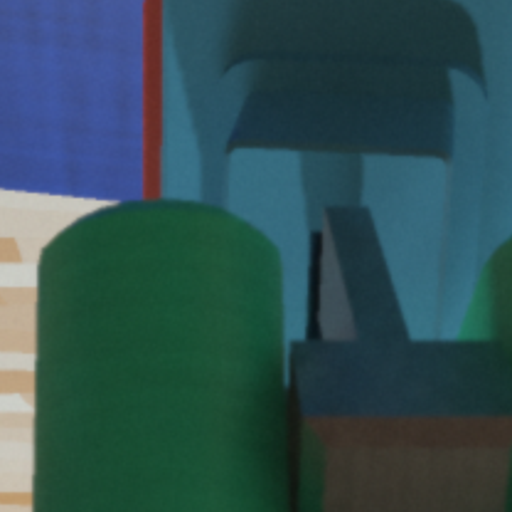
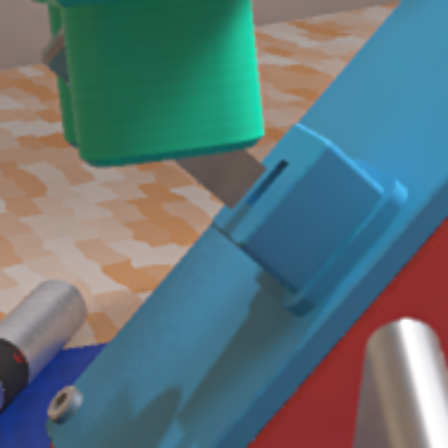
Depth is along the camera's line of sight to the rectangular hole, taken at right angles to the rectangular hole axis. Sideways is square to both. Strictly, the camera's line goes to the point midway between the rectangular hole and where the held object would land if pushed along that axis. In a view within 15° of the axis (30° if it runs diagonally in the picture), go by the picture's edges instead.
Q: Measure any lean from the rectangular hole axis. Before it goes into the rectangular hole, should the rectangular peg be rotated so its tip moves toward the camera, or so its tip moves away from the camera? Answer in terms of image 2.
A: It should be rotated so its tip moves away from the camera.
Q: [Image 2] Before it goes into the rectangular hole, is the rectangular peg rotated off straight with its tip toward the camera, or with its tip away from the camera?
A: It's rotated with its tip toward the camera.
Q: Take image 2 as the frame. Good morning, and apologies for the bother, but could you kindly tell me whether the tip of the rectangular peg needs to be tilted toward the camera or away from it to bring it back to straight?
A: Away
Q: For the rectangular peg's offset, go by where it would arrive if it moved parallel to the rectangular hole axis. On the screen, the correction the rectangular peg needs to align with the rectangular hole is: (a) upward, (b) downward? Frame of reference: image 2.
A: (a) upward
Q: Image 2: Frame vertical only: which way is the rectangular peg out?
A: Toward the bottom
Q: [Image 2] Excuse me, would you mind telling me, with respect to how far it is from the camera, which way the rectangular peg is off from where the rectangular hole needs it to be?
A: Too far from the camera
